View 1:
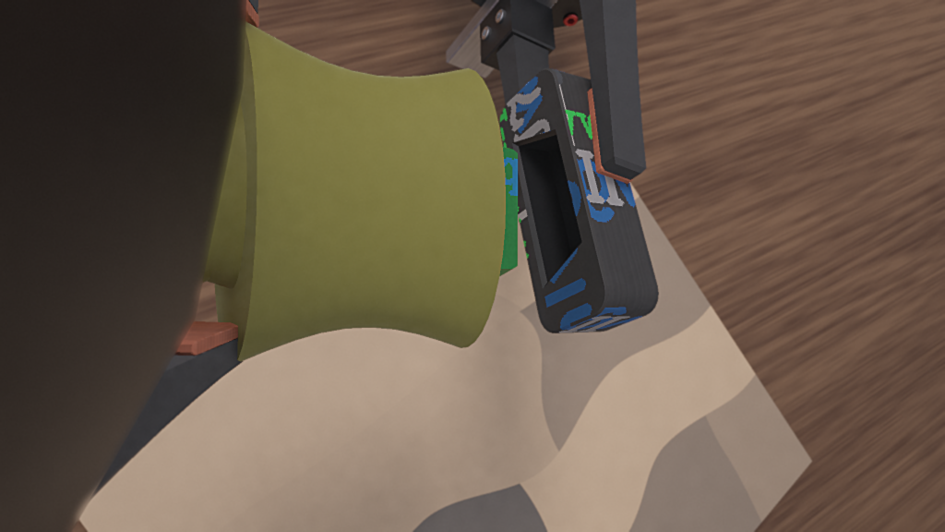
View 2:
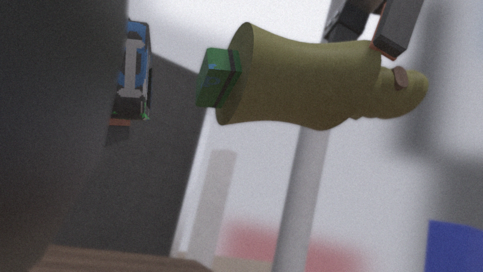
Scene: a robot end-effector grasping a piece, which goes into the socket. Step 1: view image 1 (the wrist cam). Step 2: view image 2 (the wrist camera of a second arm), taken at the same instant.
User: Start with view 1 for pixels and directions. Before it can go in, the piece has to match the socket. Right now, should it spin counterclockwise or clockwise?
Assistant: counterclockwise
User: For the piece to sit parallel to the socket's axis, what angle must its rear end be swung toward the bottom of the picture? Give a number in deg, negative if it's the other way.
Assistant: -1
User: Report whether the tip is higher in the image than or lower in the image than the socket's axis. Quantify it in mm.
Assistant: Lower, 3.8 mm
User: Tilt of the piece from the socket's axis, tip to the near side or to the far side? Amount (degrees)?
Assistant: Far side, 1°
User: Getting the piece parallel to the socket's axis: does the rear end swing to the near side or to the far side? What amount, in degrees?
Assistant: Far side, 1°
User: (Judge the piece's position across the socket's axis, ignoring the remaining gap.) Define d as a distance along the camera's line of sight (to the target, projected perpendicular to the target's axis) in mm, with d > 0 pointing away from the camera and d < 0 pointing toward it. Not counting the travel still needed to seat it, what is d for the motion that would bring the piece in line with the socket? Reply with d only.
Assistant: 7.6
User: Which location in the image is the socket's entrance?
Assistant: (546, 199)
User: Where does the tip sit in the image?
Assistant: (503, 211)
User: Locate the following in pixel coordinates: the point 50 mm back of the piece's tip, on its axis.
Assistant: (261, 193)
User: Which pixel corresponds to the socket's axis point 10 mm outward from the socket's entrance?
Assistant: (512, 195)
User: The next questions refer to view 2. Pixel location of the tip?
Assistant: (201, 77)
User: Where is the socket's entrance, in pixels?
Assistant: (149, 84)
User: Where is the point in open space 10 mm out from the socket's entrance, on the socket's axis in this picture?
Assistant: (181, 86)
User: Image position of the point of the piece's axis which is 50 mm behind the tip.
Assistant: (324, 89)
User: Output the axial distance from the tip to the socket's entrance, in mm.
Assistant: 17.3 mm
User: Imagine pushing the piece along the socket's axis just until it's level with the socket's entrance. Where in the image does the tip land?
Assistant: (151, 72)
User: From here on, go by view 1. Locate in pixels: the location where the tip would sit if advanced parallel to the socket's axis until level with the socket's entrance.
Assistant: (566, 217)
